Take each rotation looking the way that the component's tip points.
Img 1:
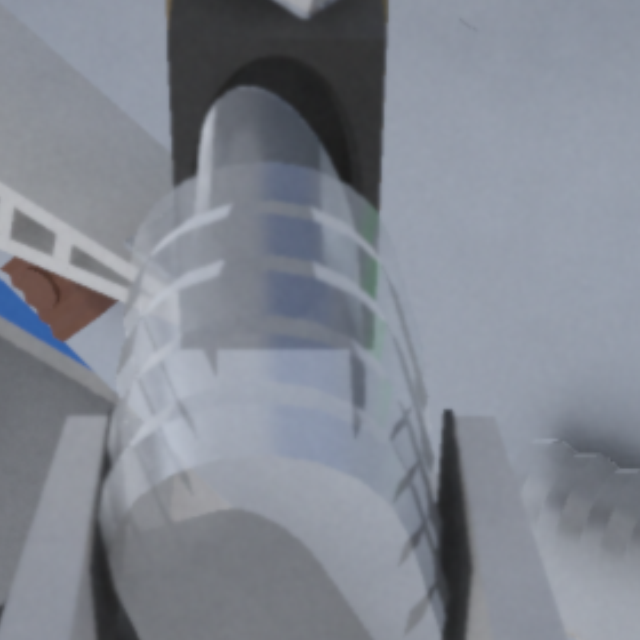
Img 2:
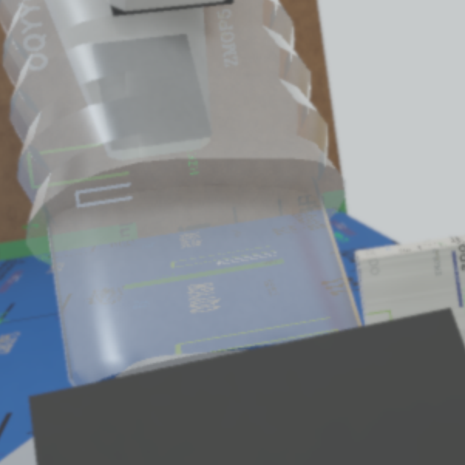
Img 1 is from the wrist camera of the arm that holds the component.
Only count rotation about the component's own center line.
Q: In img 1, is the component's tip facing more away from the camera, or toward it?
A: Away
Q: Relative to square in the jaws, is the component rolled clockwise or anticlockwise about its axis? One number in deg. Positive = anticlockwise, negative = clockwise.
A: 15
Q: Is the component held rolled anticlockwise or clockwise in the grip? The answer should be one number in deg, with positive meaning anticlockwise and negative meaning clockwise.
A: 15
